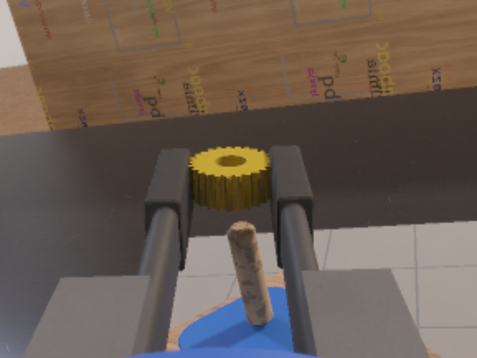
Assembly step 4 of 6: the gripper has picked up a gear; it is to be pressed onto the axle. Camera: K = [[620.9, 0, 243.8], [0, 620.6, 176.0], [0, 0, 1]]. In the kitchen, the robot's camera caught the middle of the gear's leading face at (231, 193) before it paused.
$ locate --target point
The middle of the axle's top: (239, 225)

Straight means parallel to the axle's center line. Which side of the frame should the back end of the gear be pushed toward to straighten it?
Left
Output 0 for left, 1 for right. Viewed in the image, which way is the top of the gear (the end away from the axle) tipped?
1
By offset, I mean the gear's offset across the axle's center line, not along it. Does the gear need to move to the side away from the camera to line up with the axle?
Yes
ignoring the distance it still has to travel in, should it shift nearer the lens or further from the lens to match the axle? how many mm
further from the lens, 3.5 mm
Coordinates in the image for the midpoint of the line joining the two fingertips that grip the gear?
(230, 177)
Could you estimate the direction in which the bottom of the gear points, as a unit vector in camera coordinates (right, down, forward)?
[0.02, 0.92, 0.38]
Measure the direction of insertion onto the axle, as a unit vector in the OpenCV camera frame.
[0.19, 0.90, 0.39]
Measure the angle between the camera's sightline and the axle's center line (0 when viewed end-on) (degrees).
62.9°
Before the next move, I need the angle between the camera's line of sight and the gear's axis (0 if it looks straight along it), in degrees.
66.0°
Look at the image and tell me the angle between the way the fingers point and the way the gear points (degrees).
90.0°
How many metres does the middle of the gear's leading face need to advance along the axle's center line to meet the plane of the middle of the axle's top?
0.0128 m
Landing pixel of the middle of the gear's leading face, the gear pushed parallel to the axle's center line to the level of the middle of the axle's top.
(240, 230)
